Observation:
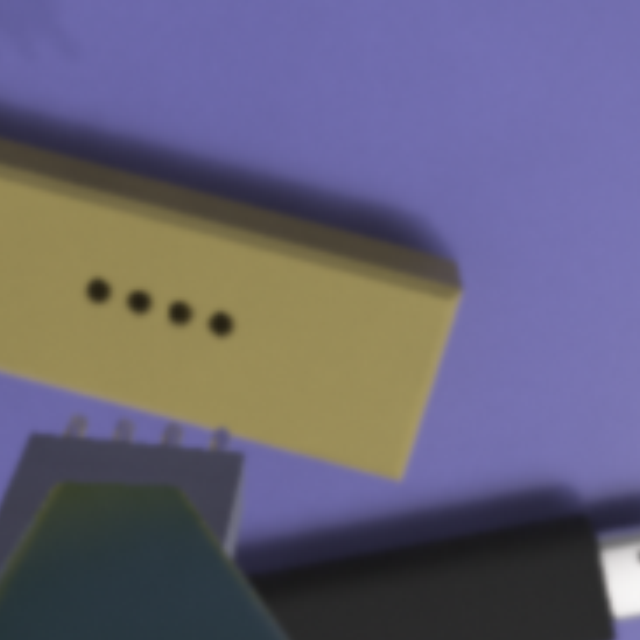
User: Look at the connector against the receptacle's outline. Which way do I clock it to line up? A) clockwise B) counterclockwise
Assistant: A

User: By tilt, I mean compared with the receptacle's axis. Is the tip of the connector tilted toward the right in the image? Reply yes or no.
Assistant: yes
